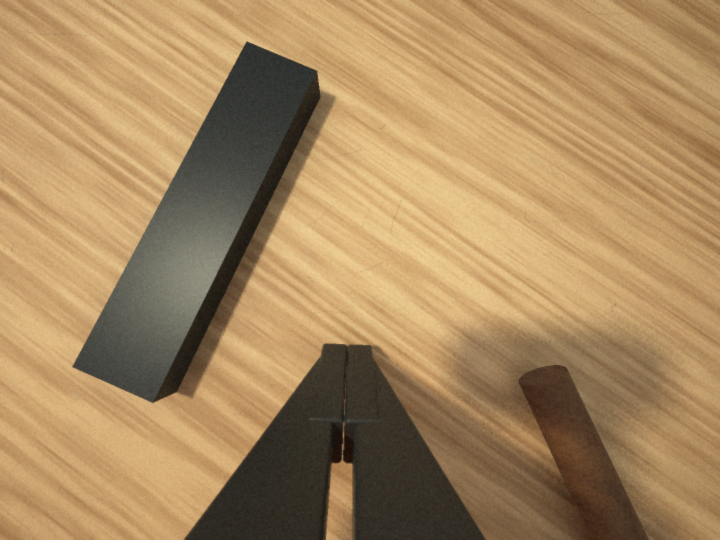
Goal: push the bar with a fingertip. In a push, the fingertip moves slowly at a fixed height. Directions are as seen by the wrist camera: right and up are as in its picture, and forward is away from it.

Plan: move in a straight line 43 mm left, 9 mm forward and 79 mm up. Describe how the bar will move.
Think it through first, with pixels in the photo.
The push goes from (346, 359) to (238, 153).
In the photo, it goes mostly up.
The center of mass is at (212, 214). Projected to the push's height, it's at (215, 217).
The push's line passes right of the center of mass.
Pushing up, right of the center of mass, turns it counterclockwise.
Answer: It slides, and turns counterclockwise by about 20° (seen from above).
